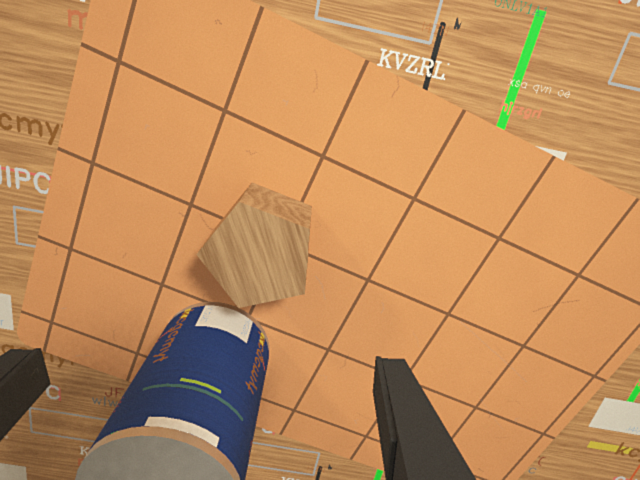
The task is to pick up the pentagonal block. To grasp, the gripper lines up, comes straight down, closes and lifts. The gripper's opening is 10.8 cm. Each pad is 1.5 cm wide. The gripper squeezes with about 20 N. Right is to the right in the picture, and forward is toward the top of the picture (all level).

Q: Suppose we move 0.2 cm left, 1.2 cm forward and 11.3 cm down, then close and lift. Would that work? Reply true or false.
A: true
